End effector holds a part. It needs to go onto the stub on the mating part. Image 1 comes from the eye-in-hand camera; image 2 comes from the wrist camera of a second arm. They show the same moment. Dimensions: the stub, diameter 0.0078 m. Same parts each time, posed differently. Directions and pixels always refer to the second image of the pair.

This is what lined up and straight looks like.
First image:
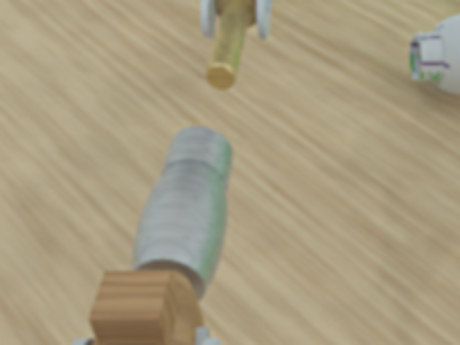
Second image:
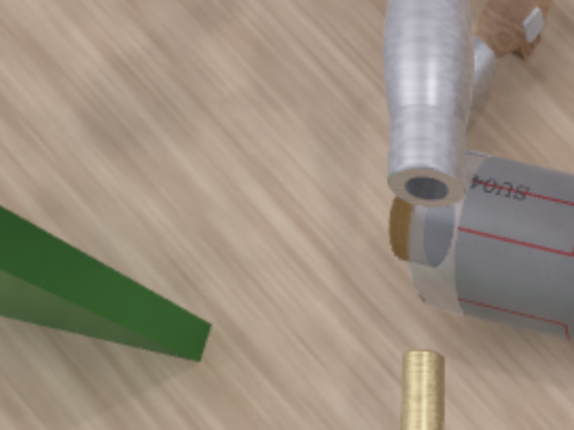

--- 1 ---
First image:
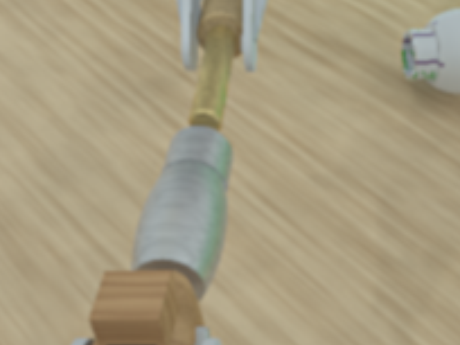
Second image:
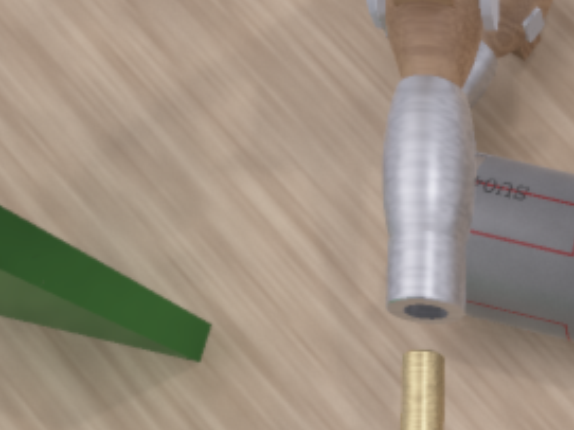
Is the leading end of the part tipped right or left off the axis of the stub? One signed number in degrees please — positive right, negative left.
-1
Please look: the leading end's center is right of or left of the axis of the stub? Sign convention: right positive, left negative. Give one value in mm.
0
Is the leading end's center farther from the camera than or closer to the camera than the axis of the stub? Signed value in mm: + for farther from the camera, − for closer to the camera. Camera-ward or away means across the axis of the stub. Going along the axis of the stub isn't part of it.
+1
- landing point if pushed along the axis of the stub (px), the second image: [425, 357]

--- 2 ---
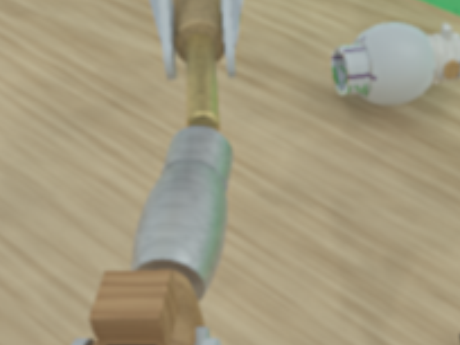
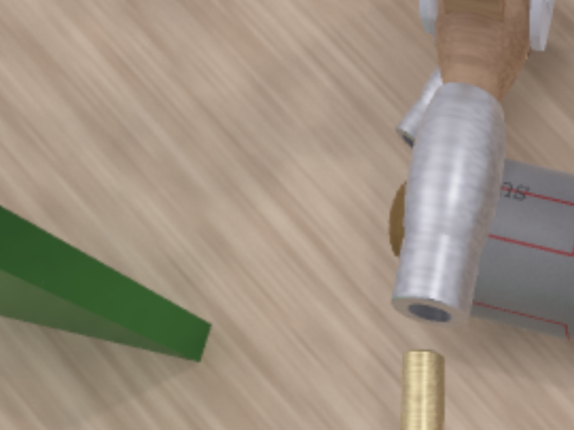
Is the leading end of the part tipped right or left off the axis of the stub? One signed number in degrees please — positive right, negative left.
-9
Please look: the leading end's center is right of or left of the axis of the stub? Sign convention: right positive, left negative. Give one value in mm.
+1
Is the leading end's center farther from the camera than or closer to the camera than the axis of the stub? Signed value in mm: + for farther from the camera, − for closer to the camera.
+1
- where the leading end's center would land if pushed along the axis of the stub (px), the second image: [429, 356]

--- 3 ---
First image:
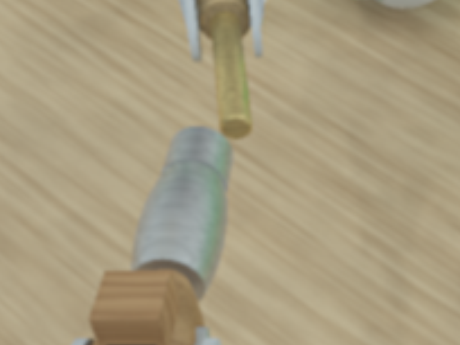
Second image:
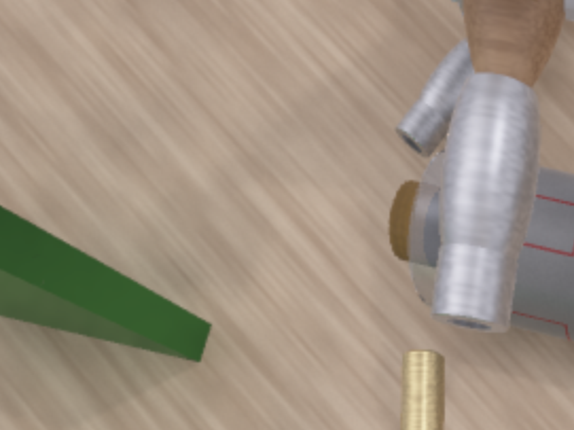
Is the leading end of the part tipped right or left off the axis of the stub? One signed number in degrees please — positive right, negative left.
-7
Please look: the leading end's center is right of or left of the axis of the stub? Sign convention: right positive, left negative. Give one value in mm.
+8
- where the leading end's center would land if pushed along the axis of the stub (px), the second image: [469, 355]
